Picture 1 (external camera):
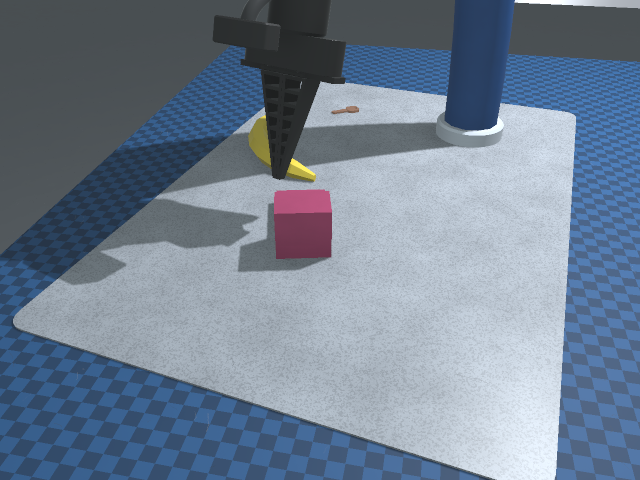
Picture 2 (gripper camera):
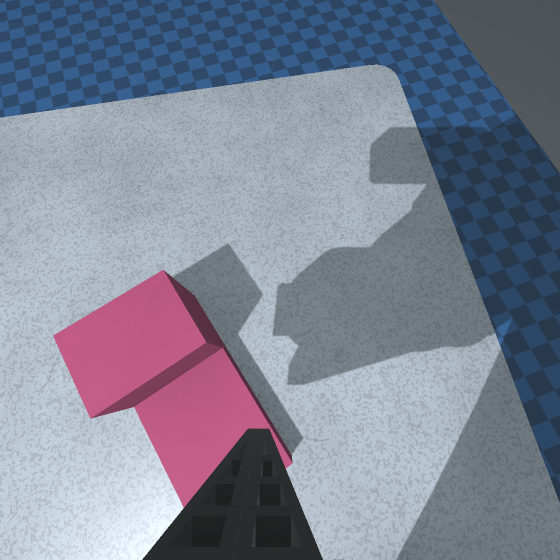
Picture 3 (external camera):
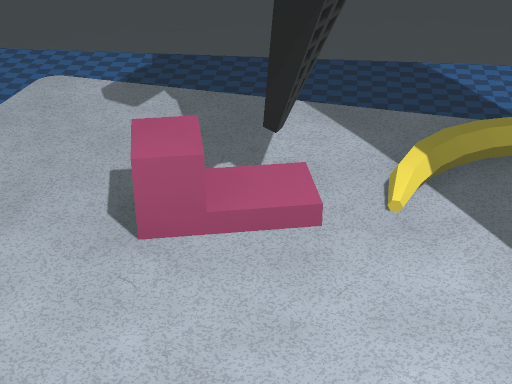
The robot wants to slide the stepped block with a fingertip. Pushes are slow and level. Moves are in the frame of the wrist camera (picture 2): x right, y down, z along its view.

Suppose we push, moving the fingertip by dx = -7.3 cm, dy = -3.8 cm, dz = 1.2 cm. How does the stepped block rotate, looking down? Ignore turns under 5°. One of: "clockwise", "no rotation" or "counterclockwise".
no rotation

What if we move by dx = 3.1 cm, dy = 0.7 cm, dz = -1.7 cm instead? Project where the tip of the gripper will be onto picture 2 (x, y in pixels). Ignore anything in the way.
(339, 481)
